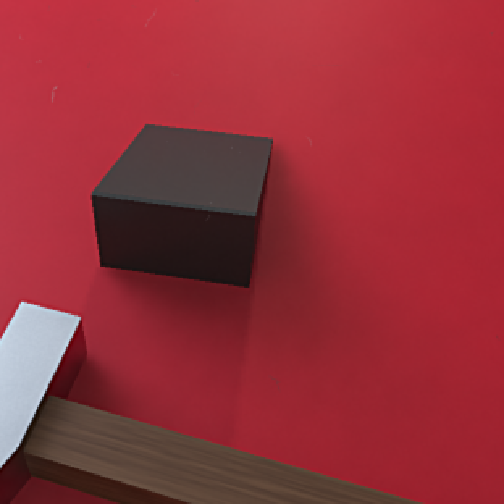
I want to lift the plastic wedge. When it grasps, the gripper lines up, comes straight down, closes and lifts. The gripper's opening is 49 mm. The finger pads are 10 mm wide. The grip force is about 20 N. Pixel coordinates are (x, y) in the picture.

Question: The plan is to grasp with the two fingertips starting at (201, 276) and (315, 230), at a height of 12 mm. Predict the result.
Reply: It slips out as the fingers close.
